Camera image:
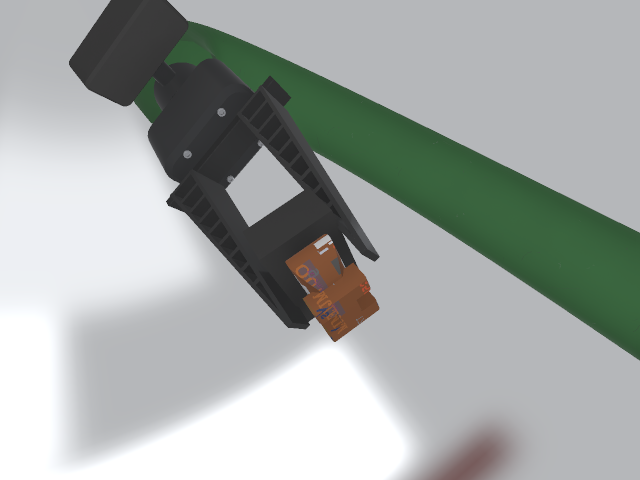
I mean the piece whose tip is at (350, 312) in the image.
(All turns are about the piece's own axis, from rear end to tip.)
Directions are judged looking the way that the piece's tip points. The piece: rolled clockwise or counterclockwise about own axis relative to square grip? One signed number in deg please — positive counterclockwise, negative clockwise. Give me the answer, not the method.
20
